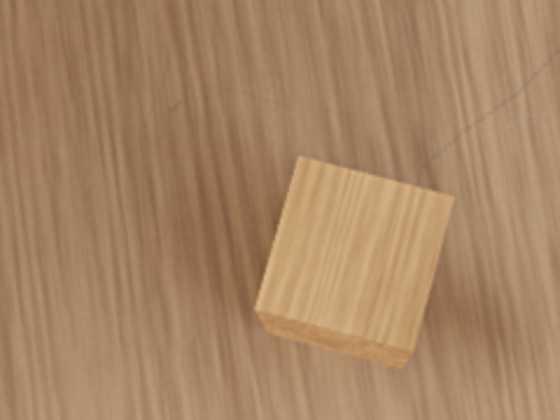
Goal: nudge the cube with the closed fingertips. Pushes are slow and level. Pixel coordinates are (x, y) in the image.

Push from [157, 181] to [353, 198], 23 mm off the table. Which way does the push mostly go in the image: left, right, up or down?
right

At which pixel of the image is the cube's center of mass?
[353, 270]

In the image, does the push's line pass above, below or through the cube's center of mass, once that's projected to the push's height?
Above it

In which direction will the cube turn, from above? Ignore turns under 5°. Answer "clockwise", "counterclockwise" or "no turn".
clockwise
